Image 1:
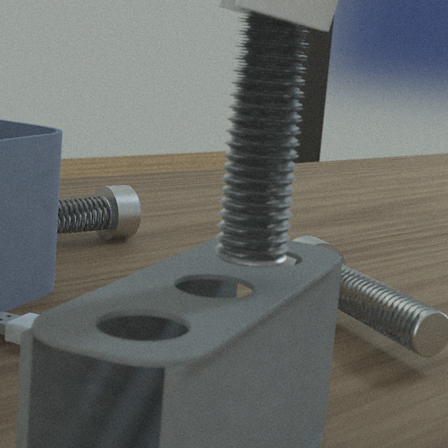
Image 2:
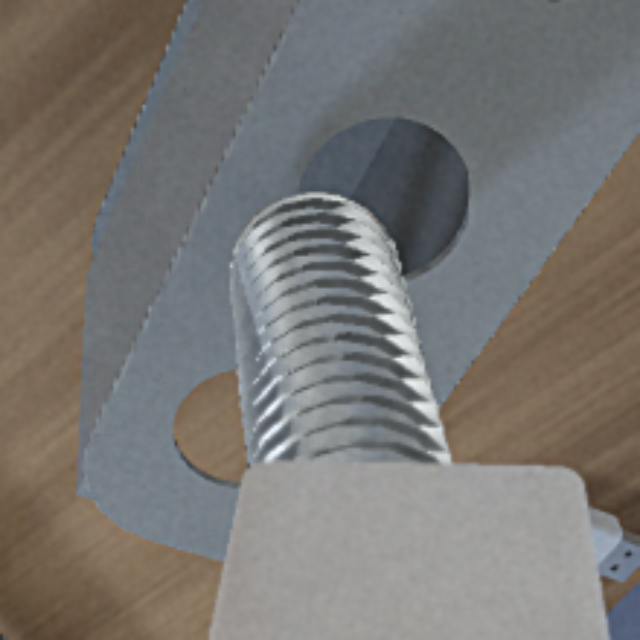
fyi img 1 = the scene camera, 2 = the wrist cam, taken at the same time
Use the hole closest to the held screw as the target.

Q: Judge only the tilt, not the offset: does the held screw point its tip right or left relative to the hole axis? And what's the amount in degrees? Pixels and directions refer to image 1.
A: left, 1 deg
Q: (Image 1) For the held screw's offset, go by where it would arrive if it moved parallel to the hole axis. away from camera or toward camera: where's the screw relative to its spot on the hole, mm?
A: away from camera, 4.2 mm
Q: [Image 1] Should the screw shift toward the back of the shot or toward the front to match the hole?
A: Toward the front
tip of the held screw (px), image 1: (250, 257)
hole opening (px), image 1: (214, 285)
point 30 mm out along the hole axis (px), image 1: (223, 174)
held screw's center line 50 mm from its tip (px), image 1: (269, 71)
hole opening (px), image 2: (384, 206)
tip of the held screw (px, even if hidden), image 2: (313, 267)
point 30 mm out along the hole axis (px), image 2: (427, 353)
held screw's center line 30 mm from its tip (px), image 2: (342, 428)
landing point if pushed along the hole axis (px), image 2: (307, 234)
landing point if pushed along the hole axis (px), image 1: (248, 283)
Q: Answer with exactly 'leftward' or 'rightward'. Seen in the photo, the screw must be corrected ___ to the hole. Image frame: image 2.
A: rightward
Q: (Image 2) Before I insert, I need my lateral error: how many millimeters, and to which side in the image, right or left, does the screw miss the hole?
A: 9.9 mm, left
